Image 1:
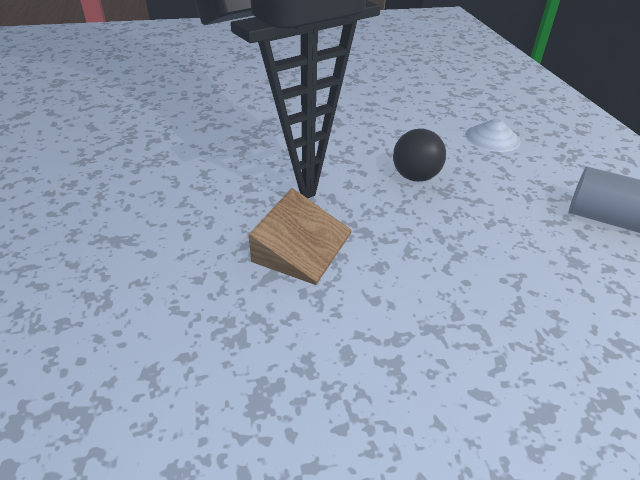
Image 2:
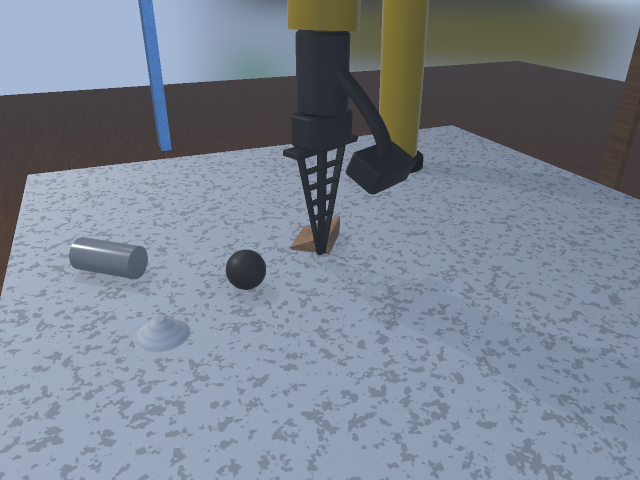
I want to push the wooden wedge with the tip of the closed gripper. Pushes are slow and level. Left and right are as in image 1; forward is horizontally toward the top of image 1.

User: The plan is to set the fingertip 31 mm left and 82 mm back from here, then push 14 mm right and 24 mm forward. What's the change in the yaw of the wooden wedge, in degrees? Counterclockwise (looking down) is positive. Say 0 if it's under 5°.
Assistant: 0
